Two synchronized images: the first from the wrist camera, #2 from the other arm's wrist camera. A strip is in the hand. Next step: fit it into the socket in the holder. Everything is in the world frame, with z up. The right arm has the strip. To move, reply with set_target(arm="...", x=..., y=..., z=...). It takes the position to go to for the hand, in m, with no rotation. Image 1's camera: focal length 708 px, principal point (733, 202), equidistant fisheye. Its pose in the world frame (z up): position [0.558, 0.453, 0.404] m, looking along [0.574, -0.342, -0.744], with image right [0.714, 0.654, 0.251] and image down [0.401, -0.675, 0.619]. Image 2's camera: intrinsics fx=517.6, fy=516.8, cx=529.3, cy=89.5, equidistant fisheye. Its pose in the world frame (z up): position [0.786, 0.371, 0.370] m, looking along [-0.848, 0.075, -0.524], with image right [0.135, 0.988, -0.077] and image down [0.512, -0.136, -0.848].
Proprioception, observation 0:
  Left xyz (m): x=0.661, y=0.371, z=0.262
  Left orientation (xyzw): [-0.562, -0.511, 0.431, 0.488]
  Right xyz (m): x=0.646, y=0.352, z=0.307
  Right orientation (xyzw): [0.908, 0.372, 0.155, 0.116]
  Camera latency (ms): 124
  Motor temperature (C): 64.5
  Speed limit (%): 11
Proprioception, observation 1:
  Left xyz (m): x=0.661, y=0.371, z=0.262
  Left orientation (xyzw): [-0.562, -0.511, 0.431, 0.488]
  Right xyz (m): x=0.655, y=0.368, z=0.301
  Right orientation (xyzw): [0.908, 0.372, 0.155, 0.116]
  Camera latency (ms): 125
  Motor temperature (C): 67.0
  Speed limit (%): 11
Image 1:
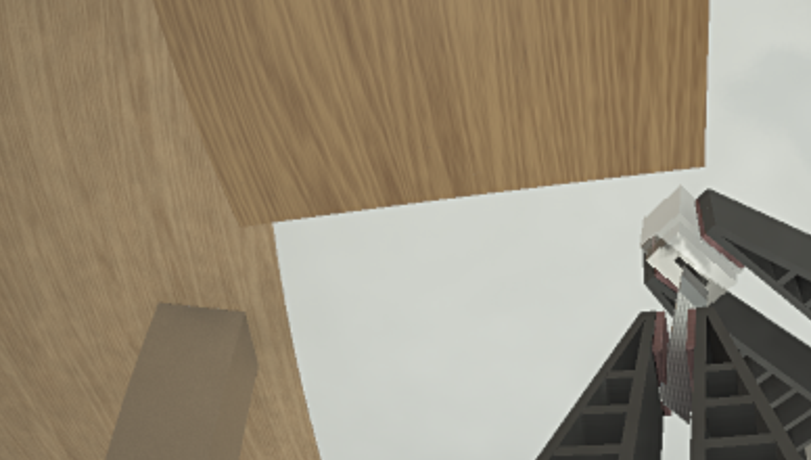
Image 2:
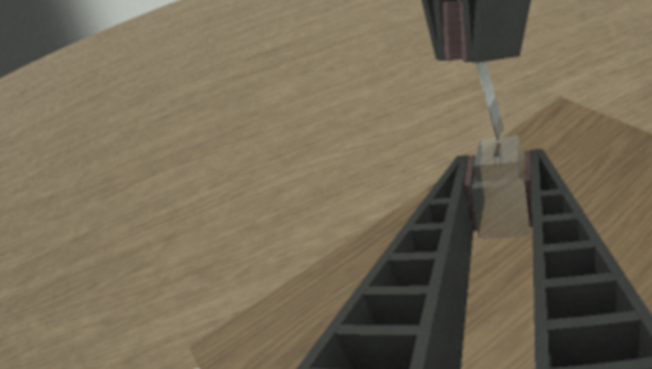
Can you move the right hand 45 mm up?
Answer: set_target(arm="right", x=0.655, y=0.368, z=0.346)
